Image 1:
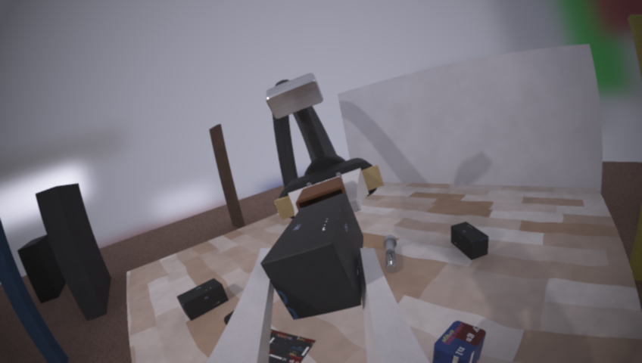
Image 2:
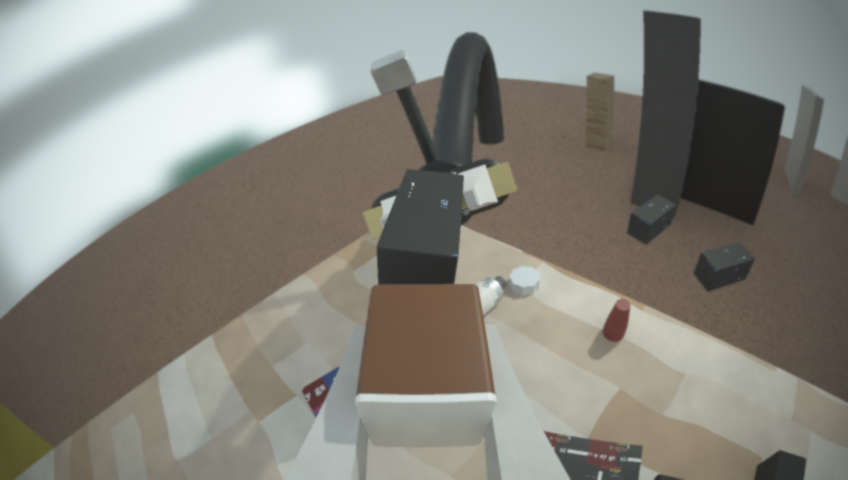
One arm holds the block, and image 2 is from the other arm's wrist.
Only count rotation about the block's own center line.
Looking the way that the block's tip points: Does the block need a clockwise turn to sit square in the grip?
yes
